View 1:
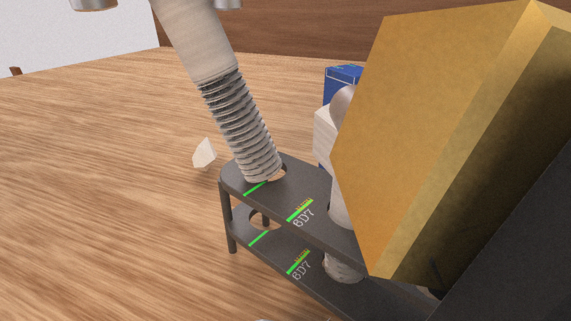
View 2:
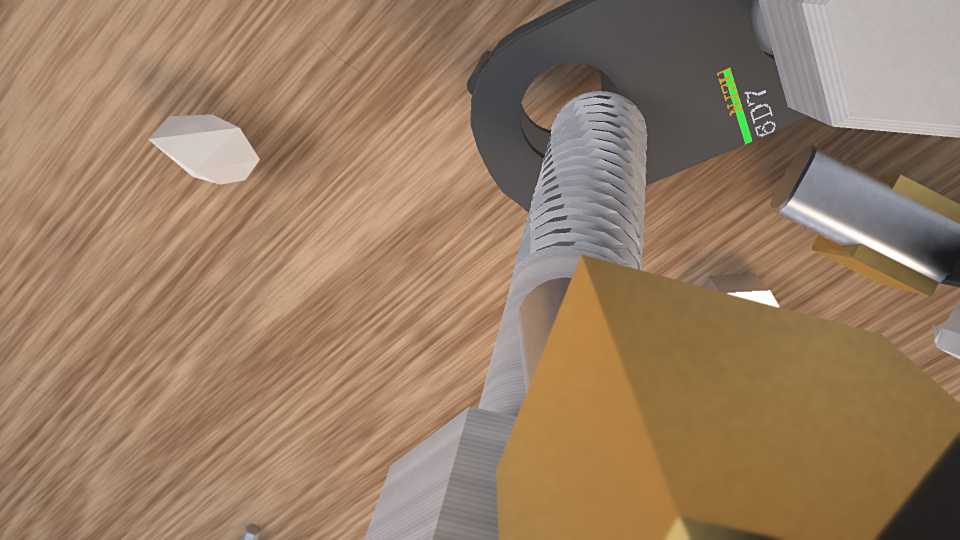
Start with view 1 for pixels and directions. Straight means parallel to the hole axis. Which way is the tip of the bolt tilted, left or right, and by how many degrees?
Right, 20 degrees
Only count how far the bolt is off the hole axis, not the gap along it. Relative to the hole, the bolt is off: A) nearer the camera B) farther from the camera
A
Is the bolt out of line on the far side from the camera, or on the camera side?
On the camera side, 6.4 mm.
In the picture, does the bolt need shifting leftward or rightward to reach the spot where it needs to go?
It needs shifting rightward.
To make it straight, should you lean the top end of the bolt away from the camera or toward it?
toward
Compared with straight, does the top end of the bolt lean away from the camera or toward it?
away
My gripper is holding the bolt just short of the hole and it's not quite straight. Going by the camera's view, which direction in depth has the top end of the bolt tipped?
Away from the camera
